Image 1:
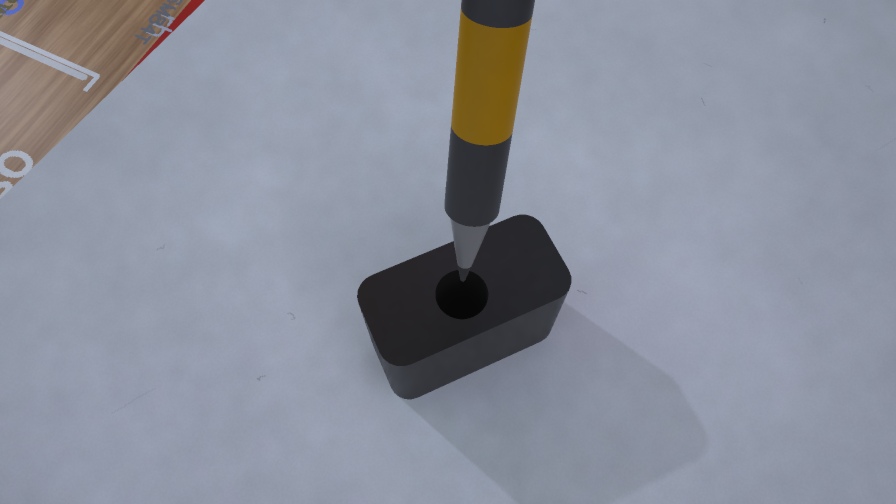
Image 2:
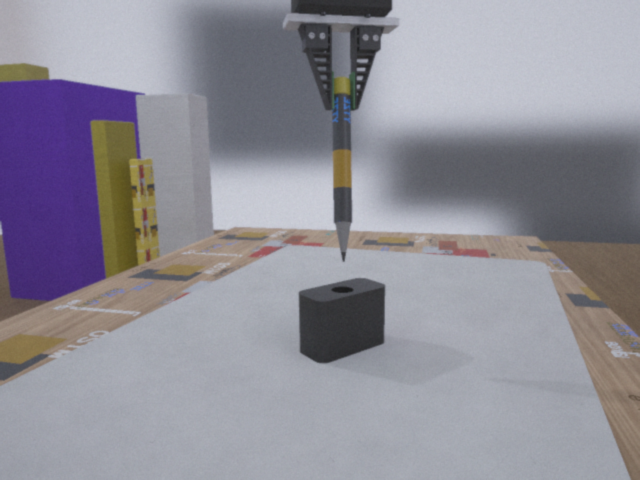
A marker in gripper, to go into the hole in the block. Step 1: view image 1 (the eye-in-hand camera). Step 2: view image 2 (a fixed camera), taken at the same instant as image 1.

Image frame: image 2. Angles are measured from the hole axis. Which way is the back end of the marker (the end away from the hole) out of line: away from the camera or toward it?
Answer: Away from the camera

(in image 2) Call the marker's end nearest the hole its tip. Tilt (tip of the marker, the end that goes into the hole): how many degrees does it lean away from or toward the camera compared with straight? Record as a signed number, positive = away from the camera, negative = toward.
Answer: -18°

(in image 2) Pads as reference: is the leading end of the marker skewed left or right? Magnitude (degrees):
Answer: 4 deg left

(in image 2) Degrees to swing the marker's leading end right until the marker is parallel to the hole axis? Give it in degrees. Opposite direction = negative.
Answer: -1

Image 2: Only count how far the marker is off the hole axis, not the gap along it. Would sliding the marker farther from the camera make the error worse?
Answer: No

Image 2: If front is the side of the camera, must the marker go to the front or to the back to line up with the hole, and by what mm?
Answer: To the back, 4.1 mm.

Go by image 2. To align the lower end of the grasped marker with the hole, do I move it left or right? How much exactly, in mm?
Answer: 0.9 mm left

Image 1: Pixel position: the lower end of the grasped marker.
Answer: [462, 279]

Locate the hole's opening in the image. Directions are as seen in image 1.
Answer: [461, 294]

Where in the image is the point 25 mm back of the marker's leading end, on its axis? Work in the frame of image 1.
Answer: [470, 219]

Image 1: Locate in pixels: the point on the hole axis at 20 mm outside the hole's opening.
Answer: [463, 270]

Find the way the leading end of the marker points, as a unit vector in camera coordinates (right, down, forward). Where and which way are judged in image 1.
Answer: [-0.06, 0.67, 0.74]

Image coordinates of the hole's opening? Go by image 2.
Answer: [342, 289]

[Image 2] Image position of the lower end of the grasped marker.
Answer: [343, 262]

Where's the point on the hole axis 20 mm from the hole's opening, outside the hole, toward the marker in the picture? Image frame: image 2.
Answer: [342, 264]

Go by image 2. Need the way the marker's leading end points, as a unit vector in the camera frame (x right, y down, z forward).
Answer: [0.01, 0.99, -0.11]

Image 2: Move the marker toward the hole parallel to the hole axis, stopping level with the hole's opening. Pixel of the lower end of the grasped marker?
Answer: [343, 291]

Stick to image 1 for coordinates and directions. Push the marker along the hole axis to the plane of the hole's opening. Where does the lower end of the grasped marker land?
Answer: [461, 306]

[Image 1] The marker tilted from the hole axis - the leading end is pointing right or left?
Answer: left

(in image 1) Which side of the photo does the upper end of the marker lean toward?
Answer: The right.

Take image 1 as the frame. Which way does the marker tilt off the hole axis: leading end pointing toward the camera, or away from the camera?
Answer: toward

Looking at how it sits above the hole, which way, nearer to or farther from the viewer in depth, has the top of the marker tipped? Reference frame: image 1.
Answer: Away from the viewer
